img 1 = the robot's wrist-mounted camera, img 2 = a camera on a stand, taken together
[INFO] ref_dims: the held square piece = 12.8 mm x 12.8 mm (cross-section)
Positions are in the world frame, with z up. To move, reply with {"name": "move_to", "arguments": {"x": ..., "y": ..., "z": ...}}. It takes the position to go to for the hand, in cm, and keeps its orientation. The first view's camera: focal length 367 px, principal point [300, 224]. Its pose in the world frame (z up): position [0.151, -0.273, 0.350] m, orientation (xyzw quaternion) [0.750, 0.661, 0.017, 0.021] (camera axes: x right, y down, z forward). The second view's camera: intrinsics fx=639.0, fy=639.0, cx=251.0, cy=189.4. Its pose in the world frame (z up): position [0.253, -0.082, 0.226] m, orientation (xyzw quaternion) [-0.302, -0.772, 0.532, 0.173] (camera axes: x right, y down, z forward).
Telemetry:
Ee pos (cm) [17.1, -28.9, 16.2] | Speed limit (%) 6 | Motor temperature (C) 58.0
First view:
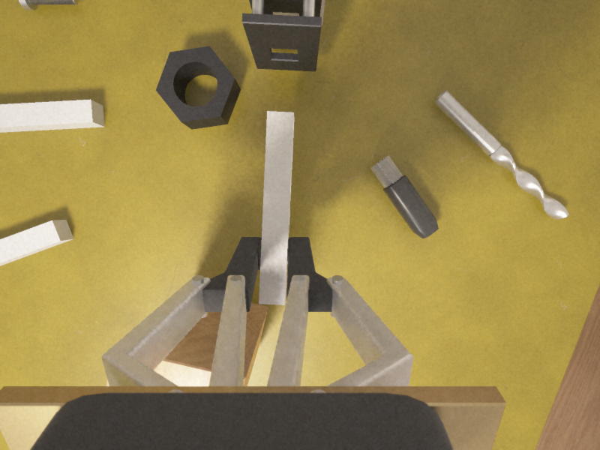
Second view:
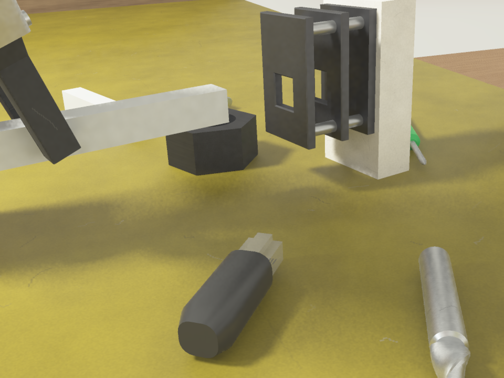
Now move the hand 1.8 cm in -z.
{"name": "move_to", "arguments": {"x": 17.1, "y": -28.9, "z": 14.4}}
